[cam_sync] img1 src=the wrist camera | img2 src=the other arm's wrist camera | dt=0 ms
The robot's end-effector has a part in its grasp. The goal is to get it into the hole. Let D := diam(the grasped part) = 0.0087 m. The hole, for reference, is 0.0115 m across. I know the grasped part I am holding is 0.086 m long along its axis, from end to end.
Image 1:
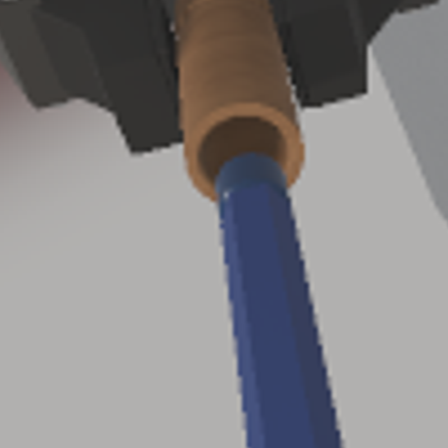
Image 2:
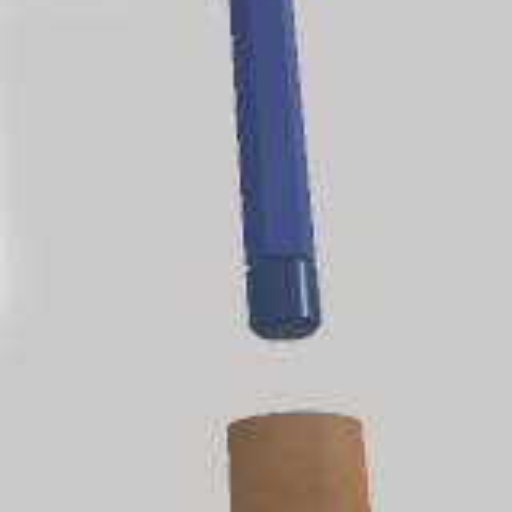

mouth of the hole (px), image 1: (244, 156)
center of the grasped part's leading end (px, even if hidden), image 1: (250, 181)
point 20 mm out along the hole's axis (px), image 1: (257, 238)
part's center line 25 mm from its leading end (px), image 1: (267, 287)
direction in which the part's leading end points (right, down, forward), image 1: [-0.11, -0.37, 0.92]
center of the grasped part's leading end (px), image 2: (285, 333)
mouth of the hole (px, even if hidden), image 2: (293, 427)
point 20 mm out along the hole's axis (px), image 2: (282, 264)
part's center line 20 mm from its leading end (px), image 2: (274, 178)
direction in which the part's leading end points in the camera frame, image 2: [0.01, 0.91, -0.41]
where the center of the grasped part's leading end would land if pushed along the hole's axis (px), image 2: (292, 422)
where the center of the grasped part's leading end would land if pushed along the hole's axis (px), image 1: (244, 141)
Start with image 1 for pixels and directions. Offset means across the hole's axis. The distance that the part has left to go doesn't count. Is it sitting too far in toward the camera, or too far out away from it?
Too far in toward the camera
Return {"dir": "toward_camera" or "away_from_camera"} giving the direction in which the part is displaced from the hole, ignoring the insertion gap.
{"dir": "toward_camera"}
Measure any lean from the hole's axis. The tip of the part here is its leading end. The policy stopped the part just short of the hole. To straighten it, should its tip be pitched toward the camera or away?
Its tip should be pitched toward the camera.
